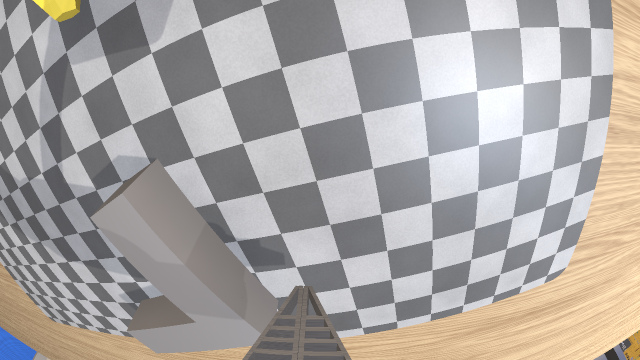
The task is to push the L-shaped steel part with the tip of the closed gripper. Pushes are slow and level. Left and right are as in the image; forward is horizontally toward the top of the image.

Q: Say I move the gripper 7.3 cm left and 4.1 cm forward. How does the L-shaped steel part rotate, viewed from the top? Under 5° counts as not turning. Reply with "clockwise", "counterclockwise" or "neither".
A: counterclockwise
